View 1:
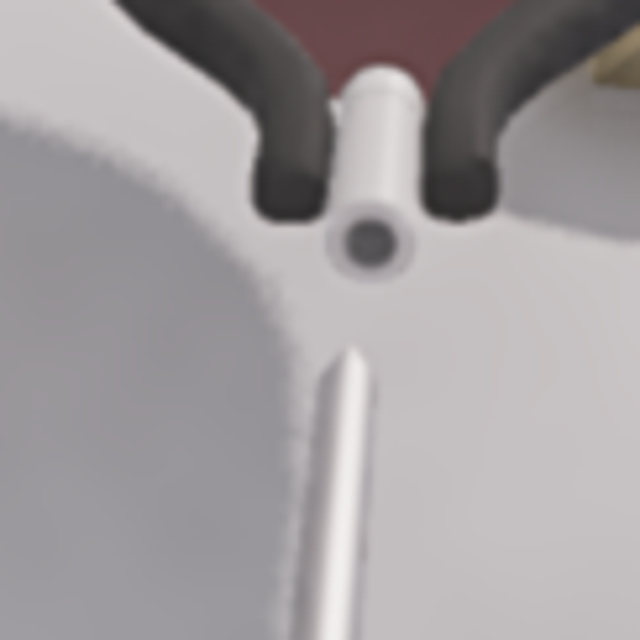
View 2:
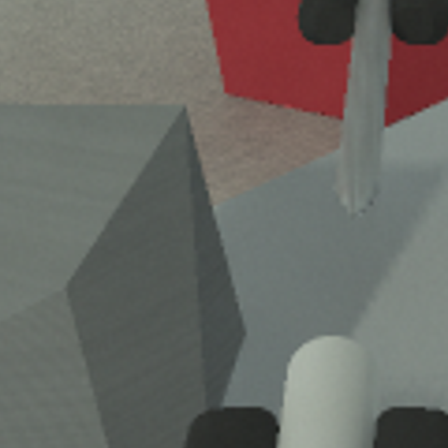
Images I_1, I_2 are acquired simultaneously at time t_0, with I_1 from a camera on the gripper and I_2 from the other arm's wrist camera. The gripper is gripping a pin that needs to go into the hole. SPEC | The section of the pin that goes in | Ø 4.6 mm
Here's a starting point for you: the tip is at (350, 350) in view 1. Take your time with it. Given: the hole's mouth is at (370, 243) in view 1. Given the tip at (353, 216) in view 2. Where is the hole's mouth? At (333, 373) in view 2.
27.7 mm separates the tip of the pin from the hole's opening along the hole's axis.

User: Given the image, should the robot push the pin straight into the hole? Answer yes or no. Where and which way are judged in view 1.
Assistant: No. Shift the pin 0.9 mm right and 2.0 mm to the far side. Then slide it straight in.
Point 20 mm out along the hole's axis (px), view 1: (362, 335)
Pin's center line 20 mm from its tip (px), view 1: (340, 465)
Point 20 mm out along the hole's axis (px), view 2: (344, 269)
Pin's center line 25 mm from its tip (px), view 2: (363, 120)
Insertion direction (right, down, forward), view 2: [0.00, 0.53, -0.85]
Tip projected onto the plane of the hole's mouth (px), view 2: (340, 353)
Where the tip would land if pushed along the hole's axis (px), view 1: (362, 221)
